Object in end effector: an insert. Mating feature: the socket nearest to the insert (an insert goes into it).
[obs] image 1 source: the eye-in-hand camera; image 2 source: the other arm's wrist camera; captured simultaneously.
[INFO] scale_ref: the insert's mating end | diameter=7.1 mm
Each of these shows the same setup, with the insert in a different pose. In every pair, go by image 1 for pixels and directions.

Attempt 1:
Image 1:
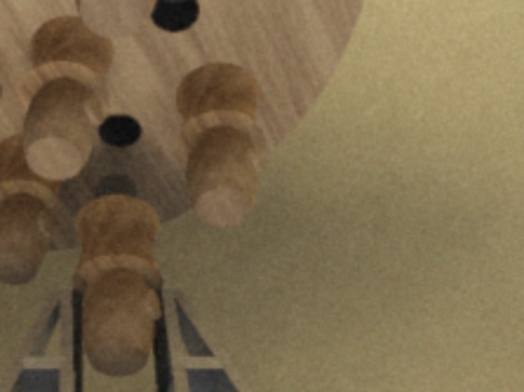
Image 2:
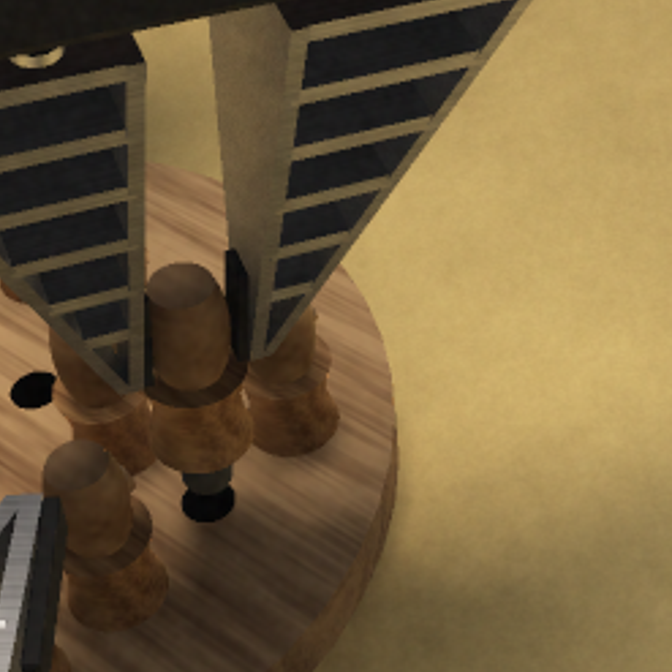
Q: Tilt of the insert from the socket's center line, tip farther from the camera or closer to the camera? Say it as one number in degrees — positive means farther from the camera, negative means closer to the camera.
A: -1

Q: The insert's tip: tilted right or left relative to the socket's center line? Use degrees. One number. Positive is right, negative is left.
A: -3

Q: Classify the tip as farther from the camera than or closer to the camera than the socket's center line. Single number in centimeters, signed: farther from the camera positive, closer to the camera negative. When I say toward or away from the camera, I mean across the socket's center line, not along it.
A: +0.43

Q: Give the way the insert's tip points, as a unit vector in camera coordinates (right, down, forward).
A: [0.04, -0.71, 0.70]

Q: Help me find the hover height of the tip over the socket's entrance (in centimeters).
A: 1.06

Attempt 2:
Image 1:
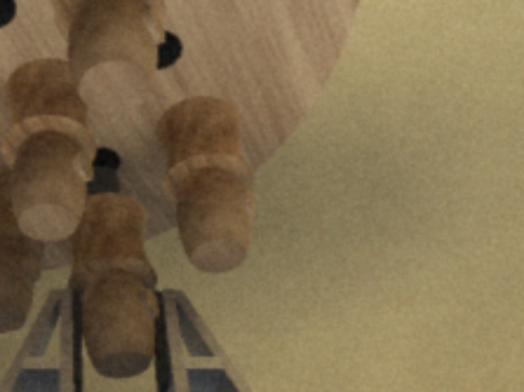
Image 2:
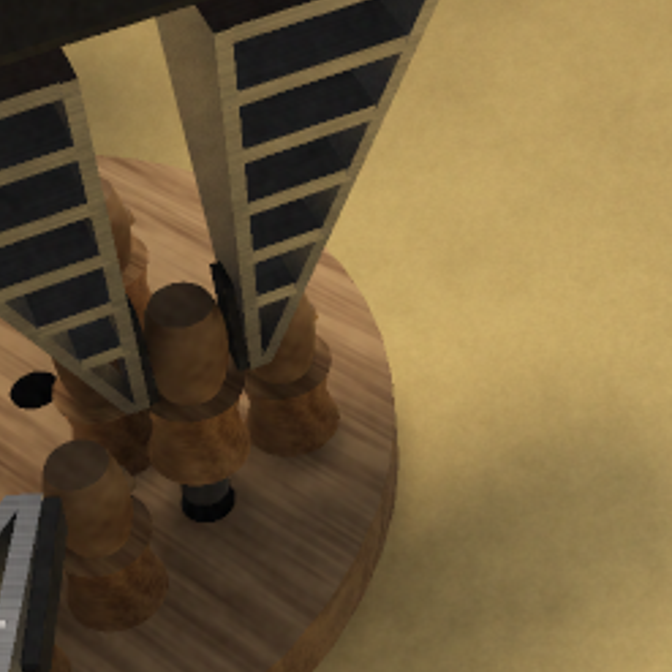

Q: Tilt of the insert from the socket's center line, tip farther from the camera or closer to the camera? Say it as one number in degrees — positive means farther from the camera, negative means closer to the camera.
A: -1

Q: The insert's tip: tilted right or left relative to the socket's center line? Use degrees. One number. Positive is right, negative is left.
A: -4

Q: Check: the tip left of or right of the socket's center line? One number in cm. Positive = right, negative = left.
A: 0.00

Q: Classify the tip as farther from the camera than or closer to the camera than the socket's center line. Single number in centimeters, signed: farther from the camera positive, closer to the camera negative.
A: +0.04

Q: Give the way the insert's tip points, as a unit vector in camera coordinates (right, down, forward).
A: [-0.06, -0.77, 0.63]

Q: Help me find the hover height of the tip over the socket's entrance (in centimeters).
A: 0.37

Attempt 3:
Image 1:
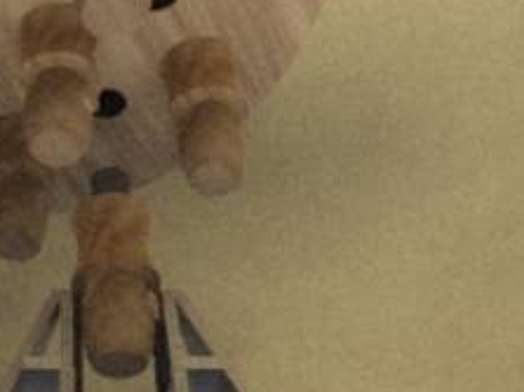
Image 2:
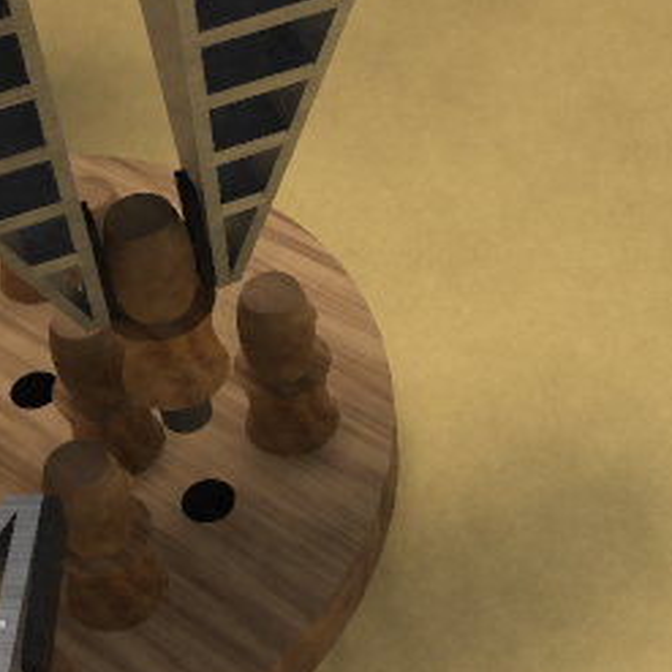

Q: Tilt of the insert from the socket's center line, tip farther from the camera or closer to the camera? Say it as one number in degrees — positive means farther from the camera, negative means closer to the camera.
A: 0

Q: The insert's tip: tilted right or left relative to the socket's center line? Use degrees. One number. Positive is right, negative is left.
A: 0

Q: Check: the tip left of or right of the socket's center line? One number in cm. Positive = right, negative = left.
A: 0.00

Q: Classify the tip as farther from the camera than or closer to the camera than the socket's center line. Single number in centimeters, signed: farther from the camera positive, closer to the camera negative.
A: 0.00

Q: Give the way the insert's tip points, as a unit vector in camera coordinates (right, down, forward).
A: [0.00, -0.77, 0.64]

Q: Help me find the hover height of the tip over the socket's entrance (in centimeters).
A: 1.92
